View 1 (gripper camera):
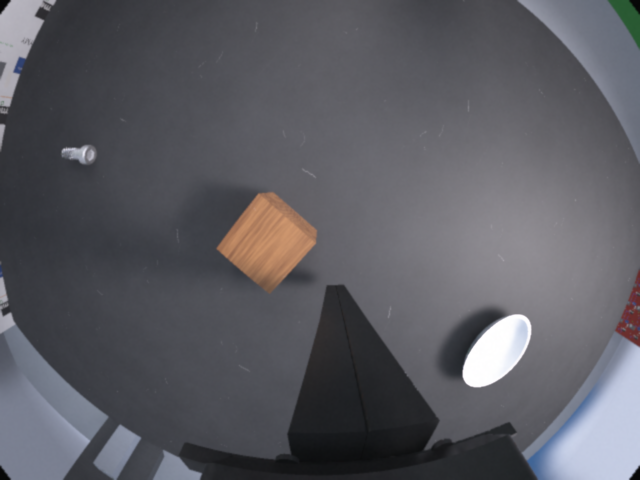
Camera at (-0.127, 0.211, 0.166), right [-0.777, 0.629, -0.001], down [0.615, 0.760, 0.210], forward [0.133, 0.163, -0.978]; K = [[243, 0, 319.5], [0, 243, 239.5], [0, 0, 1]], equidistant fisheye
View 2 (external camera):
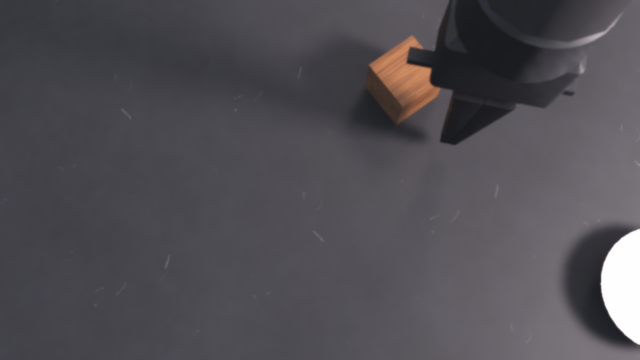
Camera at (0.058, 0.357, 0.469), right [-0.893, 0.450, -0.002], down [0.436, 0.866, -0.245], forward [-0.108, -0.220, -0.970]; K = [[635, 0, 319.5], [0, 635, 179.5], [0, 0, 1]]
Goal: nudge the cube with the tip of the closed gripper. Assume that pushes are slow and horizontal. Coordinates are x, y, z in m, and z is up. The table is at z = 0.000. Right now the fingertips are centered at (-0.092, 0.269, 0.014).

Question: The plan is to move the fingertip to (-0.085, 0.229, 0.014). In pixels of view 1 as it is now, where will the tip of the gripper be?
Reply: (288, 250)

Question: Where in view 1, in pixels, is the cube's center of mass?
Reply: (270, 238)

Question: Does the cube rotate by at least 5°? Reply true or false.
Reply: false

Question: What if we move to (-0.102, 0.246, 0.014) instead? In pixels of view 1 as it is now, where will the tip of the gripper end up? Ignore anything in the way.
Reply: (325, 254)

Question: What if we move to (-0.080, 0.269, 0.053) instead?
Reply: (321, 330)

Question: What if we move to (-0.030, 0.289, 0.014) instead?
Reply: (286, 352)
